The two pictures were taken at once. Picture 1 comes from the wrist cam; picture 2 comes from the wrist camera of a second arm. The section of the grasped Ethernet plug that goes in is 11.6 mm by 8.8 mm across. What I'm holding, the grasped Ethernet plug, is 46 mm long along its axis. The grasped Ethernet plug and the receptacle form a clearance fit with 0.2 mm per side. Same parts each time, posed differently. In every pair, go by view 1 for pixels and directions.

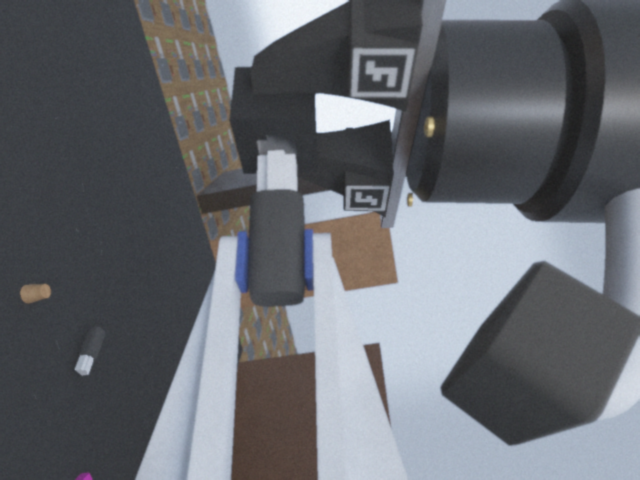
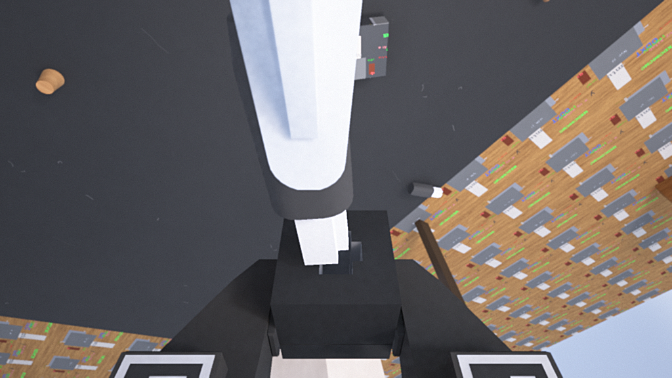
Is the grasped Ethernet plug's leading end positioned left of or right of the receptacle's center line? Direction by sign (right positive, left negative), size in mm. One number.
0.3
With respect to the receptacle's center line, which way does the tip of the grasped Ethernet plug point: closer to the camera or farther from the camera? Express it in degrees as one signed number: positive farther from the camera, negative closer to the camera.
-5
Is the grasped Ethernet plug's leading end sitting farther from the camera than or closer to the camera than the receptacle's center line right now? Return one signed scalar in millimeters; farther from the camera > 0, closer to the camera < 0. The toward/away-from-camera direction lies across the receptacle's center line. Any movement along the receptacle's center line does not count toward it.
2.9
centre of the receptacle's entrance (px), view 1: x=277, y=147
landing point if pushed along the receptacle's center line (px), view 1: x=277, y=153

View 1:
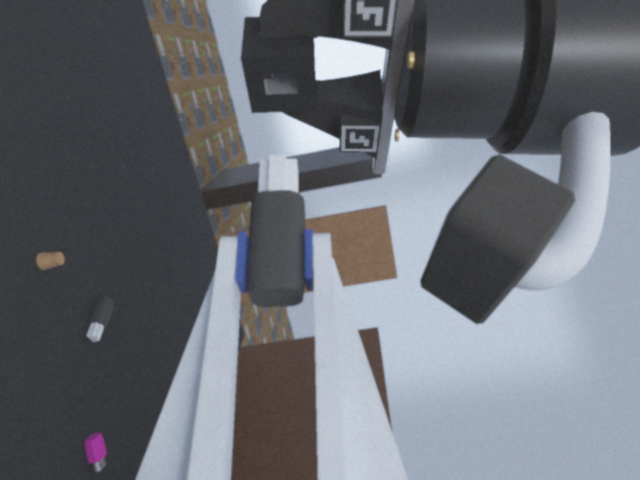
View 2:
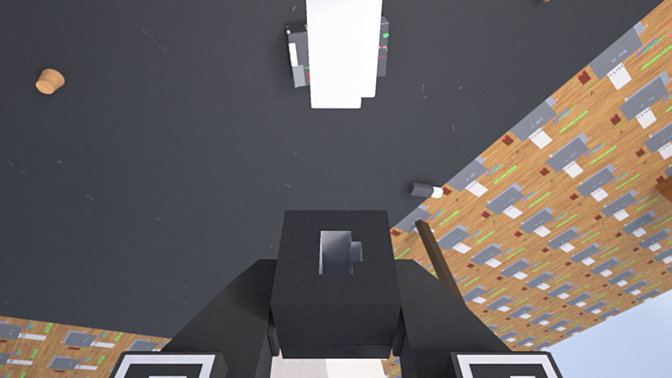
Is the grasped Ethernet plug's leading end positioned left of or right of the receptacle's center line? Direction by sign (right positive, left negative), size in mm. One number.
0.0
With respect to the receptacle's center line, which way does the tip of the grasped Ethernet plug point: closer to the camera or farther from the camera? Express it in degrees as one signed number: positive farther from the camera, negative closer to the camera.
0
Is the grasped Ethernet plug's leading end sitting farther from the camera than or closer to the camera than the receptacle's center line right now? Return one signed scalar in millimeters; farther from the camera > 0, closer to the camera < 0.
0.0
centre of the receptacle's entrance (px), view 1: x=281, y=86
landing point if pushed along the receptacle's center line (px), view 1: x=281, y=86

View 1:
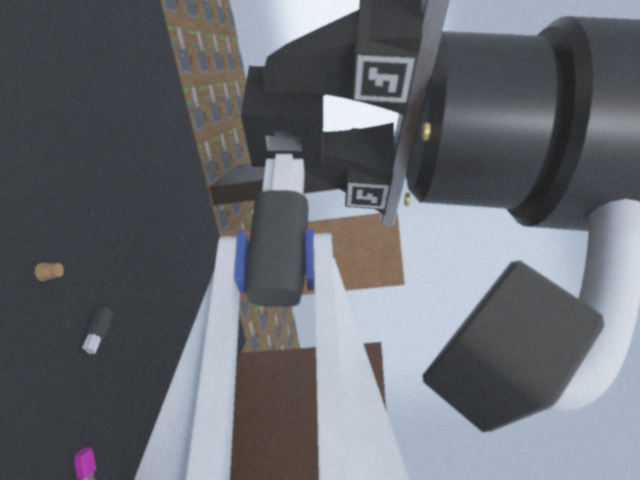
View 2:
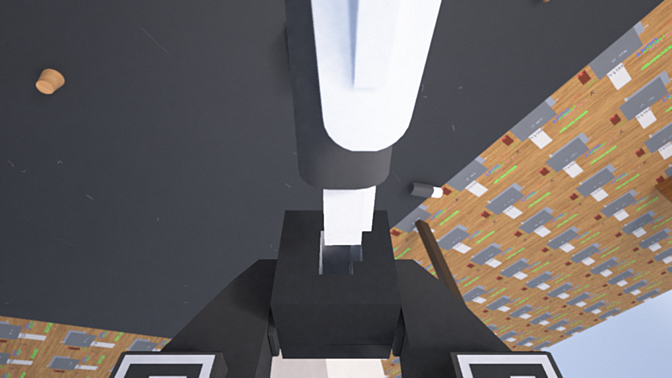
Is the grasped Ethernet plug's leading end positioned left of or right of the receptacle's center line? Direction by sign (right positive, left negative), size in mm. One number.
1.2
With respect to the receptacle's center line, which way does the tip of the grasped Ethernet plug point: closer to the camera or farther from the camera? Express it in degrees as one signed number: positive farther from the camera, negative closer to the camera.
0
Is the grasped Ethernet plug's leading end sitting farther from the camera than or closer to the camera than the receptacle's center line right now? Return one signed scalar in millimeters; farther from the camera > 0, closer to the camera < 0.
-1.3
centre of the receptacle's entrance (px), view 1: x=284, y=143
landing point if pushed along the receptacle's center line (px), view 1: x=287, y=141

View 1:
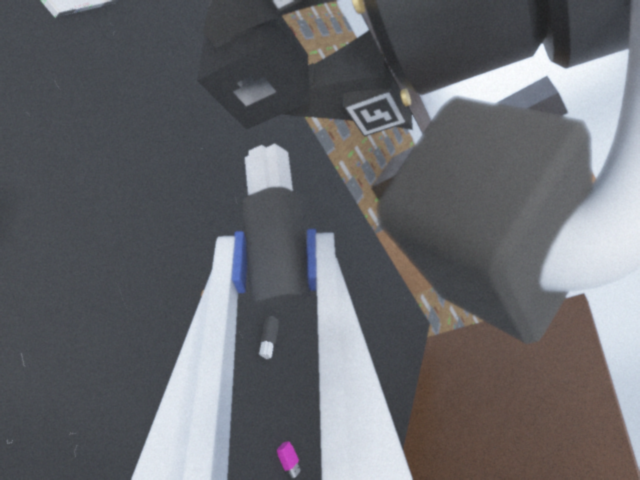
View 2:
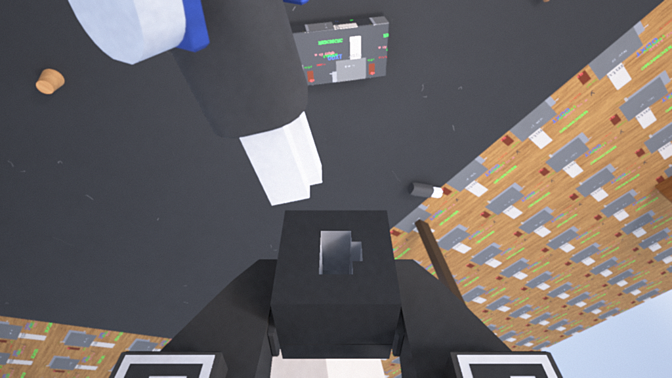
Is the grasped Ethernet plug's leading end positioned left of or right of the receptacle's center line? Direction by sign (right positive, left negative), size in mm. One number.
4.8
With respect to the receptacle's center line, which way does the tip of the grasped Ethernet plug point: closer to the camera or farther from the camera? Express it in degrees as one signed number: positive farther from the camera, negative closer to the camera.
-10
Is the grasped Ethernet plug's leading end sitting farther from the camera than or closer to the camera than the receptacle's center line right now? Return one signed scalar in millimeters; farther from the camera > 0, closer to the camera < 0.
6.3
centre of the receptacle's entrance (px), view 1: x=254, y=91
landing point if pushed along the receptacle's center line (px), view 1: x=268, y=107
